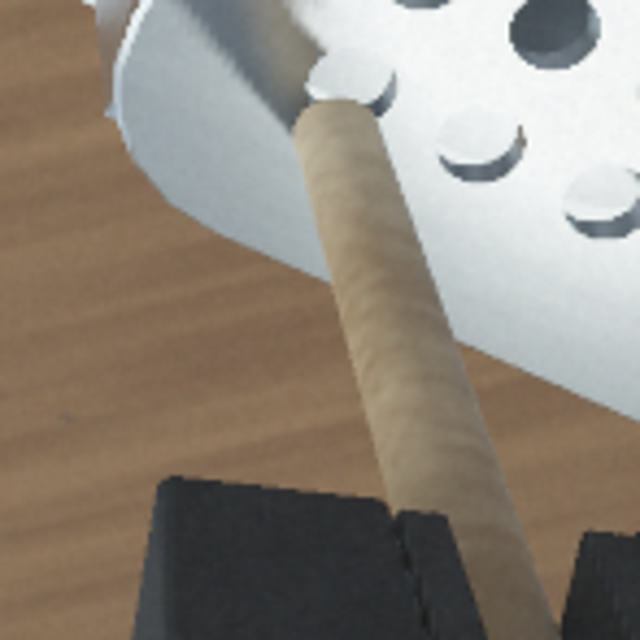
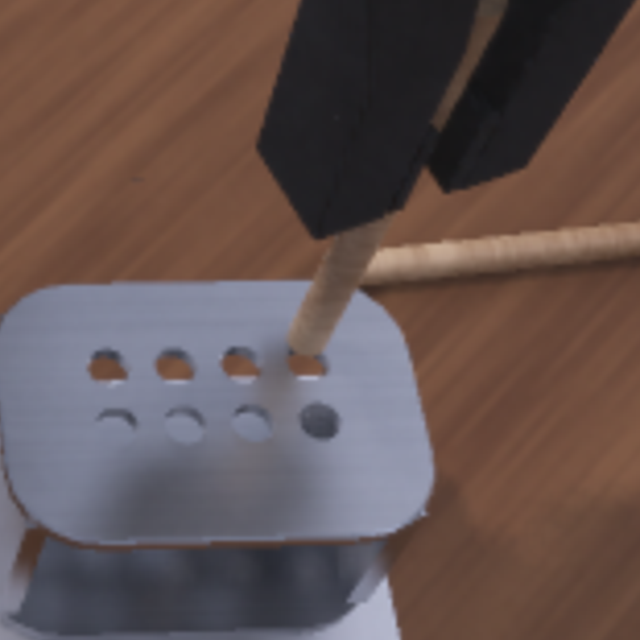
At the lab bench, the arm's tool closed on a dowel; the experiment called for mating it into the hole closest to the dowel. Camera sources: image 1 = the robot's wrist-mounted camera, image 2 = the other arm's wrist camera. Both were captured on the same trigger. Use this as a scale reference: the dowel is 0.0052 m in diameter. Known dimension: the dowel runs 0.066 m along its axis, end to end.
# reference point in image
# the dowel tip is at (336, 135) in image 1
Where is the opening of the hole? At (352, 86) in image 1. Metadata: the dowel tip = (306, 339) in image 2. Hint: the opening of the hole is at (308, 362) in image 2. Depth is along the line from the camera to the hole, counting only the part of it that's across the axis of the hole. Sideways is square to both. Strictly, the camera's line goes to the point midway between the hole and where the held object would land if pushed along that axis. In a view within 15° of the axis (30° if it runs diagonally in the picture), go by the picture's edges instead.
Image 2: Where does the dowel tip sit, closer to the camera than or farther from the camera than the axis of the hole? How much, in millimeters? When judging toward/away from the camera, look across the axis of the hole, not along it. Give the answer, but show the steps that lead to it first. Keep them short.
Image 2: tip at (306, 339), hole at (308, 362)
Image 1: tip at (336, 135), hole at (352, 86)
Let g be the gap along the axis, d the offset away from image 2's camera, and s the offset to the right in image 2
s ≈ -1.5 mm
In image 2 it looks 2.6 mm out along the axis: 0.59 g + 0.81 d = 2.6
In image 1 it looks -1.8 mm across the axis (right is positive): -0.98 d - 0.21 s = -1.8
Solving: g = 1.4 mm, d = 2.2 mm
Answer: farther, 2.2 mm
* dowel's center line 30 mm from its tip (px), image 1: (450, 503)
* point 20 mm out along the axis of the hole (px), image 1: (423, 294)
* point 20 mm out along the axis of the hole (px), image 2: (353, 275)
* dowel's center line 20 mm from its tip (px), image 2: (352, 250)
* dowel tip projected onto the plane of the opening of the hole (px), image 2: (303, 345)
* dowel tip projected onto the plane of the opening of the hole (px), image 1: (333, 122)
